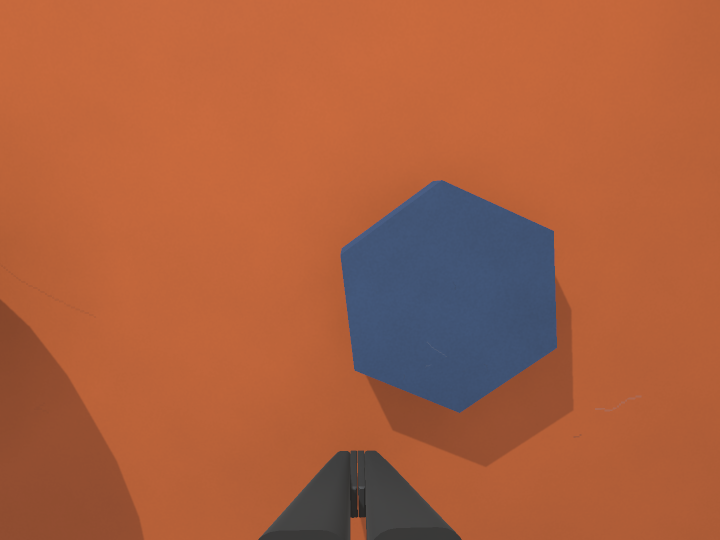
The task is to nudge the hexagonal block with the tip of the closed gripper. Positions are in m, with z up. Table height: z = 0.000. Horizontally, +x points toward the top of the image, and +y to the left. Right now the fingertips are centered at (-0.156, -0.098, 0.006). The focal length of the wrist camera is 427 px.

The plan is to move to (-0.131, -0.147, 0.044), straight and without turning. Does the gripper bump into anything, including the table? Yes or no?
No

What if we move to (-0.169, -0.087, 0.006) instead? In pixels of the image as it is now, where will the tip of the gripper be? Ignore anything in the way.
(321, 500)

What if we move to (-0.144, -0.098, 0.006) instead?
(357, 427)

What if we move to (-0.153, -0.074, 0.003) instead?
(280, 448)
